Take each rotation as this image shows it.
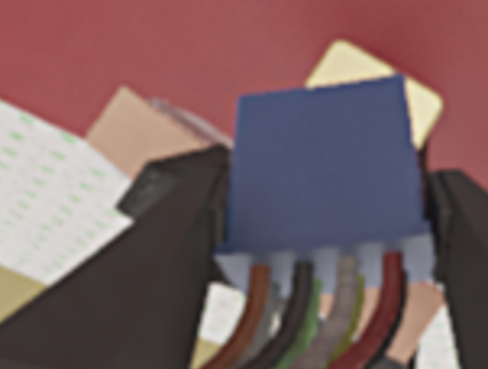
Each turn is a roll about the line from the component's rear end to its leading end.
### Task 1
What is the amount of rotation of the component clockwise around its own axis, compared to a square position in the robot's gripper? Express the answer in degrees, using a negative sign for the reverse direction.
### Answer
-12
